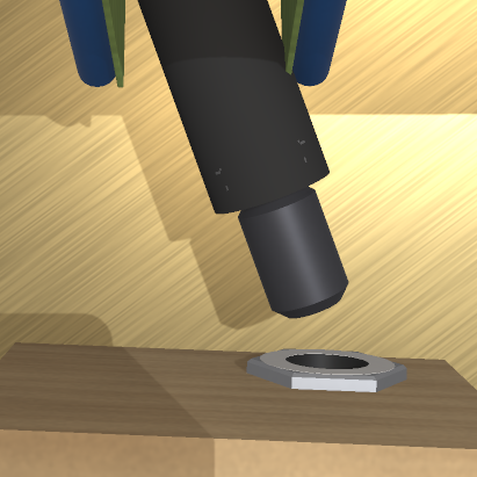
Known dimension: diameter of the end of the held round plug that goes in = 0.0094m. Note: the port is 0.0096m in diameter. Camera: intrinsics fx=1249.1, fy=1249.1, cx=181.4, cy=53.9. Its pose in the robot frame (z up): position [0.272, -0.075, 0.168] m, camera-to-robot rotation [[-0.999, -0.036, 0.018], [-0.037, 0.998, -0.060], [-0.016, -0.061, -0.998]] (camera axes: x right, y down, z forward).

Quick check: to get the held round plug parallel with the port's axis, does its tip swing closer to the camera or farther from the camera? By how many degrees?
6° closer
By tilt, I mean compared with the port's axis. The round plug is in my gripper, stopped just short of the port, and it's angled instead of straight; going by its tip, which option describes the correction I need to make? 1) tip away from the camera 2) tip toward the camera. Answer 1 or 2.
2
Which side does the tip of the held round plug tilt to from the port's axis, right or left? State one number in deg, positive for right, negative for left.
22
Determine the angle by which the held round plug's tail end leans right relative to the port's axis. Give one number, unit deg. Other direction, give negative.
-22
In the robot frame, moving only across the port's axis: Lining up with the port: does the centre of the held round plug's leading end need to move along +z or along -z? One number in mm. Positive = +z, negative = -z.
-2.2
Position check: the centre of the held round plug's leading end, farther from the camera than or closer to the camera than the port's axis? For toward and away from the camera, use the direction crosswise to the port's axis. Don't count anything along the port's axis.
closer
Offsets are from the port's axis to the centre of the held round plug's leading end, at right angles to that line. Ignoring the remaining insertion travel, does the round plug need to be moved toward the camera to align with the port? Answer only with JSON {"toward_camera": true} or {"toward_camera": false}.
{"toward_camera": false}
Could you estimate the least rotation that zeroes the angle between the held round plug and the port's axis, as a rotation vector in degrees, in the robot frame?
[4, 0, -22]
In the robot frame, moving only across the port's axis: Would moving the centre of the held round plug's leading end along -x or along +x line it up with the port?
-x
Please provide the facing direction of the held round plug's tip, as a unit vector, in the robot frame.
[-0.38, 0.92, -0.07]
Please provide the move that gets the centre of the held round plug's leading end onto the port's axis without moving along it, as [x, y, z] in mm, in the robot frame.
[-1.9, 0.0, -2.2]
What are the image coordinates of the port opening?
[326, 361]
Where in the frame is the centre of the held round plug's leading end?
[314, 307]
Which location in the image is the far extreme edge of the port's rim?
[326, 354]
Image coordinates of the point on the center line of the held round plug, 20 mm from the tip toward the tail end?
[254, 142]
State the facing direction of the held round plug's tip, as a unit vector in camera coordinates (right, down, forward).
[0.34, 0.94, 0.00]
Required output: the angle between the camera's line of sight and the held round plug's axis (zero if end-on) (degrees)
77
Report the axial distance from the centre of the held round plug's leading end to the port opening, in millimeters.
6.5
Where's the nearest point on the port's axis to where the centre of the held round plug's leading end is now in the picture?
[328, 305]
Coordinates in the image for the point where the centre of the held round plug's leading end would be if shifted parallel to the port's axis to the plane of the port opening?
[312, 364]
